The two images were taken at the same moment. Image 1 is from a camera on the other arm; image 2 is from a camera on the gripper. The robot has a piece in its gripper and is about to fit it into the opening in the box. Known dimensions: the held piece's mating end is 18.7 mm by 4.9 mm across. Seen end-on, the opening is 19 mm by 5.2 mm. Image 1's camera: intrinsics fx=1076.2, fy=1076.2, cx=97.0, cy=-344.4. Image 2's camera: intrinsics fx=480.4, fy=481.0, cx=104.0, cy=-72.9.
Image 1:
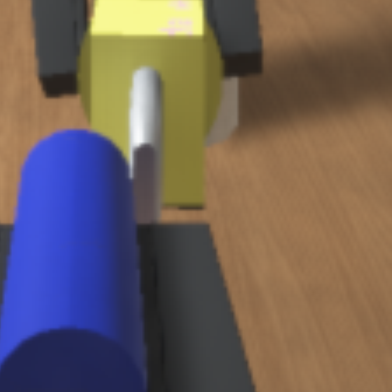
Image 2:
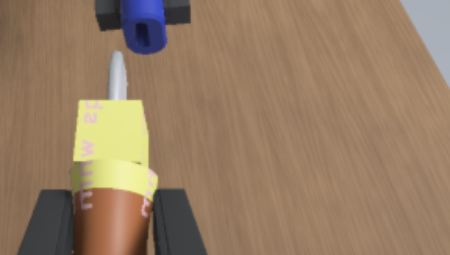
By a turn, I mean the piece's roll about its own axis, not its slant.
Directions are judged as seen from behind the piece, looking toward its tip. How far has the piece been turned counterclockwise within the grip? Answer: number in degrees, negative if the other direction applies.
6

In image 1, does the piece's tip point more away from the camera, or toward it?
toward

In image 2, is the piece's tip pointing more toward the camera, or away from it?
away

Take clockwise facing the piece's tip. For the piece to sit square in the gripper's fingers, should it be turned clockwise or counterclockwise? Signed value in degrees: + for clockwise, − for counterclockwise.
-6

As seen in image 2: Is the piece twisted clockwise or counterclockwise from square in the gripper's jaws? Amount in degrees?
6° counterclockwise
